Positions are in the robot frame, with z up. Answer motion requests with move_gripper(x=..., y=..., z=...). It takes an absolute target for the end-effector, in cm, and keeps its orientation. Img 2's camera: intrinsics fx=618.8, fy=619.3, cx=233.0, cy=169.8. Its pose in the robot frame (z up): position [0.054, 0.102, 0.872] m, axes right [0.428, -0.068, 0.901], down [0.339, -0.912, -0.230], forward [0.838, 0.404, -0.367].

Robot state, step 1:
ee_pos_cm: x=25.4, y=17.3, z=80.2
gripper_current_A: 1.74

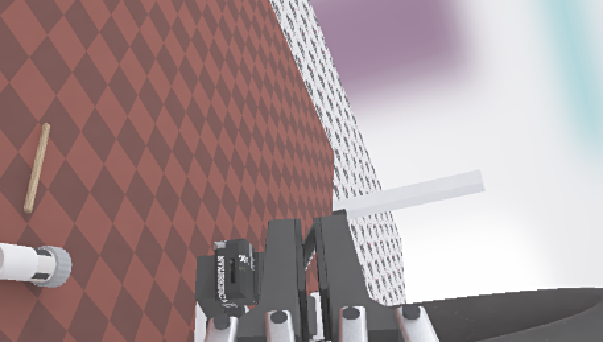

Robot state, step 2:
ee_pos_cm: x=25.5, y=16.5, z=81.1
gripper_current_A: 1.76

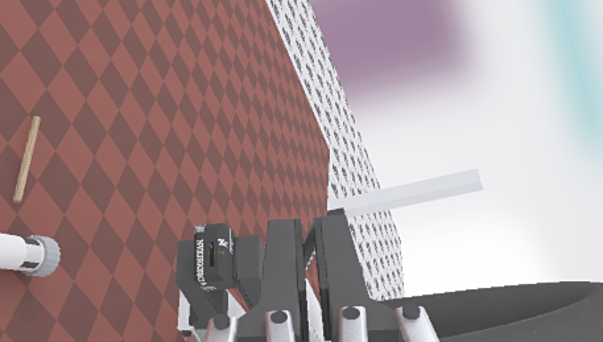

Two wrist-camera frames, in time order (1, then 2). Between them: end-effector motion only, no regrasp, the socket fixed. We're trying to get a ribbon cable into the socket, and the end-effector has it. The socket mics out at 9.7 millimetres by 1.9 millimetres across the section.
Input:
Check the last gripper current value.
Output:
1.76 A
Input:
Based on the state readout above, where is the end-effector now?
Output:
x=25.5, y=16.5, z=81.1
